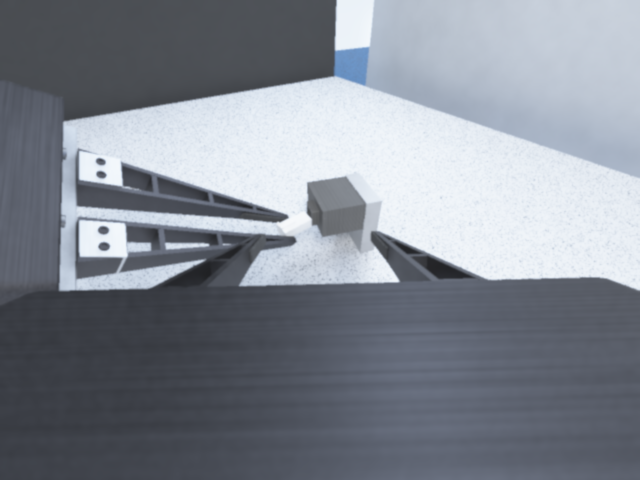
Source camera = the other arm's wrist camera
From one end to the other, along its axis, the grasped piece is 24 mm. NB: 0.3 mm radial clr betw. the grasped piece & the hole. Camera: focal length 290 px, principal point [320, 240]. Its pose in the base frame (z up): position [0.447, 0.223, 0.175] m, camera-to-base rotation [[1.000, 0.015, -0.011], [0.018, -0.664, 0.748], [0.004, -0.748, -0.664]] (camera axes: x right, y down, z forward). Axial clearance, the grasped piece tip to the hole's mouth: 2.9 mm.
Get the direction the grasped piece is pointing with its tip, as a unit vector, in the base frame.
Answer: [0.79, 0.61, 0.06]

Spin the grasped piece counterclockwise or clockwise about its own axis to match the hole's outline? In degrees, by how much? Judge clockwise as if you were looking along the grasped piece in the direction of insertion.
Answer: Unclear from this view: probably between 4 degrees clockwise and 29 degrees counterclockwise. A closer look or another angle would help.

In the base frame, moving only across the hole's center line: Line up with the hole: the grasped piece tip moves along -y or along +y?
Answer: +y

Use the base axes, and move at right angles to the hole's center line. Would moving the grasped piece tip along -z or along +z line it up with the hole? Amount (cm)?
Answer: 0.01 cm +z

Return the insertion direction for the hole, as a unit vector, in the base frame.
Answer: [0.95, 0.31, 0.00]

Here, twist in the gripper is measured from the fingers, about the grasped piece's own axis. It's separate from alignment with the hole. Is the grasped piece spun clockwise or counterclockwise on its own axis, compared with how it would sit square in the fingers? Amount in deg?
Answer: Unclear from this view: somewhere between 11 degrees counterclockwise and 44 degrees counterclockwise. A closer look or another angle would help.

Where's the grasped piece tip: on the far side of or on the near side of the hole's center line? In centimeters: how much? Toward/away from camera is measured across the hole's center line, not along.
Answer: Unclear from this view: probably between 1.00 cm to the near side and 0.60 cm to the far side. A closer look or another angle would help.

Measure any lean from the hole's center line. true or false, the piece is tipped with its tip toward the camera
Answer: false

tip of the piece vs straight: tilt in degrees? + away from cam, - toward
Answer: +14°

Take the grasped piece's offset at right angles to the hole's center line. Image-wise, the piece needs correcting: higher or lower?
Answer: Higher

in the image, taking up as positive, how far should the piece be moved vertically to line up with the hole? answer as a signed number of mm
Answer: +4.0 mm

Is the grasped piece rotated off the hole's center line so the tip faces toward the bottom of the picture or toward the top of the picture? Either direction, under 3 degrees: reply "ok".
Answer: up

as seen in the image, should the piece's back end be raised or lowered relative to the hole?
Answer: it should be raised.

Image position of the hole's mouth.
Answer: [309, 213]

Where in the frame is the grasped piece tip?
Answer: [307, 218]

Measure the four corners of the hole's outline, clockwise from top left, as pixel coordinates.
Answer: [306, 204], [310, 213], [311, 222], [307, 213]

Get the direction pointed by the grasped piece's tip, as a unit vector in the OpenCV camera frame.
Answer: [0.80, -0.44, 0.41]

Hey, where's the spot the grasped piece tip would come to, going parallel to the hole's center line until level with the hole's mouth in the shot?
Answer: [311, 218]

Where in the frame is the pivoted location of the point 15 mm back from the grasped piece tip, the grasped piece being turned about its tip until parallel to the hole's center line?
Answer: [288, 222]
